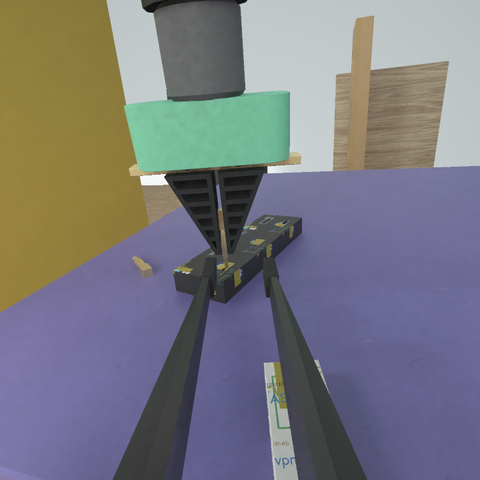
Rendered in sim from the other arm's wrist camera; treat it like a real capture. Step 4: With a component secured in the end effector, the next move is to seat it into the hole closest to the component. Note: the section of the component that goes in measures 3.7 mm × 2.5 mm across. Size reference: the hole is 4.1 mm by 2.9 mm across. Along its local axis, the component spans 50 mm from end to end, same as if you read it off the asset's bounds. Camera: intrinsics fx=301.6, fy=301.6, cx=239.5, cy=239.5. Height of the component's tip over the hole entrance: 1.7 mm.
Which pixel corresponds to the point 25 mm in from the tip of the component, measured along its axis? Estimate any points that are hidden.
(223, 239)
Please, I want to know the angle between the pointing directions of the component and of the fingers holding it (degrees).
8
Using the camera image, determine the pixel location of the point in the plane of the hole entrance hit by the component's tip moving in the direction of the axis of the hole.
(226, 269)
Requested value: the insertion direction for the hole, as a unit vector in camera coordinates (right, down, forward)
[0.08, 0.93, 0.35]
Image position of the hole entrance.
(223, 269)
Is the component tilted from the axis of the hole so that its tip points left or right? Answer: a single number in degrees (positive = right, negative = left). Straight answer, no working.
0
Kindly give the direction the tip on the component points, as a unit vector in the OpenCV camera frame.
[0.08, 0.93, 0.35]
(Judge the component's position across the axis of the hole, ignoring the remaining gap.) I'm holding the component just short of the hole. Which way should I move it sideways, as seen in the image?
Left.
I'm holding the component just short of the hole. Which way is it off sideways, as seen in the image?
Right.
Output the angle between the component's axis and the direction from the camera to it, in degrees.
65
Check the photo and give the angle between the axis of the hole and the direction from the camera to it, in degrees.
64
